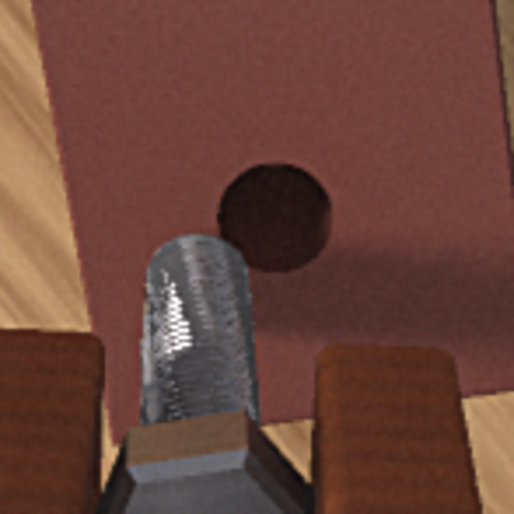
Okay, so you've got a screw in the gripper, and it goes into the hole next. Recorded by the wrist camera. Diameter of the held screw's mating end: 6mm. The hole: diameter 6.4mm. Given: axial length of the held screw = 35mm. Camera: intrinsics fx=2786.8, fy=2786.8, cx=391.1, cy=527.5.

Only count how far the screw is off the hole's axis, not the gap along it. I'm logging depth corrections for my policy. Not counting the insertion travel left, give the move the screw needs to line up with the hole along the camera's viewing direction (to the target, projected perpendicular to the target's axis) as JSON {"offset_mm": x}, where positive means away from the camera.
{"offset_mm": -3.7}

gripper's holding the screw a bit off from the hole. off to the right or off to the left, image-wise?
to the left

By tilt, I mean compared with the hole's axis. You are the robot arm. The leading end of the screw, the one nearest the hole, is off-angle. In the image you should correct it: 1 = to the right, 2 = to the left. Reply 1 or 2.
1

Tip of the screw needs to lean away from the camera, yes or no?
Yes
